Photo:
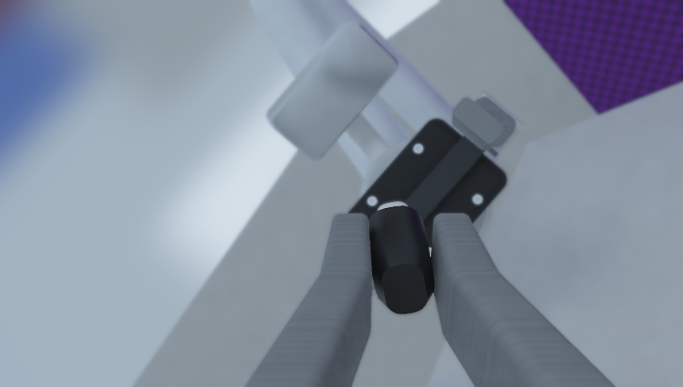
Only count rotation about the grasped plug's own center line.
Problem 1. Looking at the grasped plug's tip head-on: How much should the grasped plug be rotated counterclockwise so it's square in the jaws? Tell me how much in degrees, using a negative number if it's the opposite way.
11
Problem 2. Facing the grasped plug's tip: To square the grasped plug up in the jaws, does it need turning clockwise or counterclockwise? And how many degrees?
Counterclockwise, 11°
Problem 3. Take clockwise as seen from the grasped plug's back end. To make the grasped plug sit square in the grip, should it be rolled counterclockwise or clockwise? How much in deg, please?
Clockwise, 11°
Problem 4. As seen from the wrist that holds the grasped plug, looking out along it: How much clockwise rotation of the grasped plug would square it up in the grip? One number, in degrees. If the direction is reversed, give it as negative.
11
